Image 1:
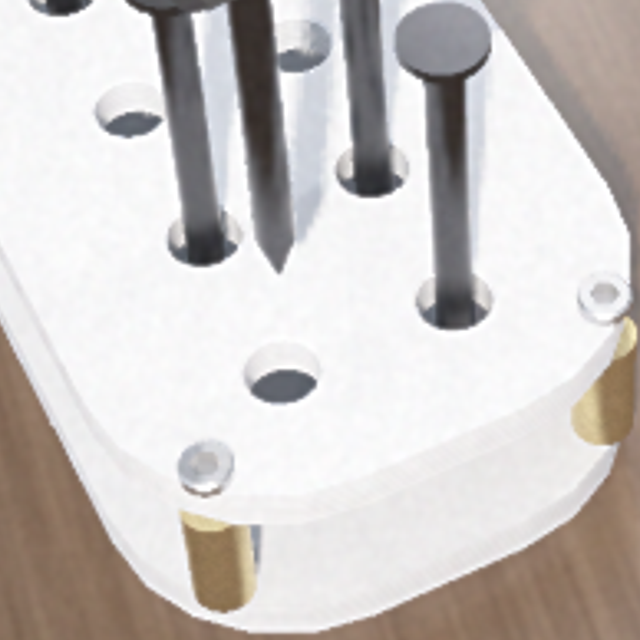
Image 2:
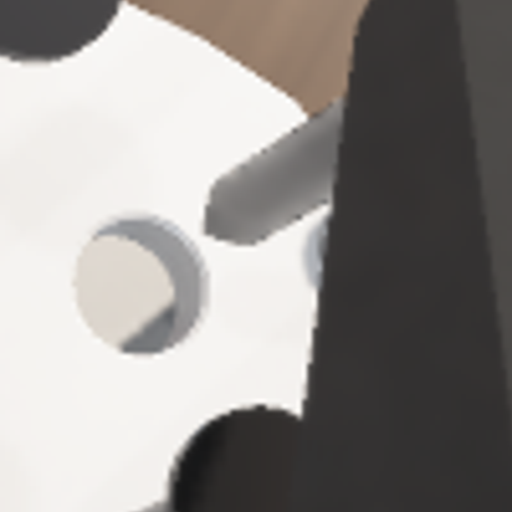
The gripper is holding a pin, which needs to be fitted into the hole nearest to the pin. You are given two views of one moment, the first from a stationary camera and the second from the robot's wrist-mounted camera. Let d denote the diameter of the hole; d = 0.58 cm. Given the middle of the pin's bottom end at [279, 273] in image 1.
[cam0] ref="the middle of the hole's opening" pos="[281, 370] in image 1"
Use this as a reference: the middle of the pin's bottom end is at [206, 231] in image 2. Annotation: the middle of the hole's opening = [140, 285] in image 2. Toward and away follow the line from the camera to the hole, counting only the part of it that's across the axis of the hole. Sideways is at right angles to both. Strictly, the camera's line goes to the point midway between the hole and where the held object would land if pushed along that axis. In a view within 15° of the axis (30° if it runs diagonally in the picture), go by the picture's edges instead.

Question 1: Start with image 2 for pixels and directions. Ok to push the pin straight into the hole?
Yes. It's lined up and straight, so slide it straight in.
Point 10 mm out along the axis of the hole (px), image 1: [272, 290]
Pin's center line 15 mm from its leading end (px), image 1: [264, 140]
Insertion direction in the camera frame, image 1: [0.01, 0.61, 0.79]
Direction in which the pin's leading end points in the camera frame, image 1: [0.01, 0.61, 0.79]
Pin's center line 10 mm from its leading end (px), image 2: [290, 178]
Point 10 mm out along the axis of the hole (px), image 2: [216, 239]
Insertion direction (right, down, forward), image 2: [-0.28, 0.34, 0.90]
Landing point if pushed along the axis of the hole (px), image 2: [121, 283]
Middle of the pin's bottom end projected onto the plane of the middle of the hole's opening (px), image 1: [289, 364]
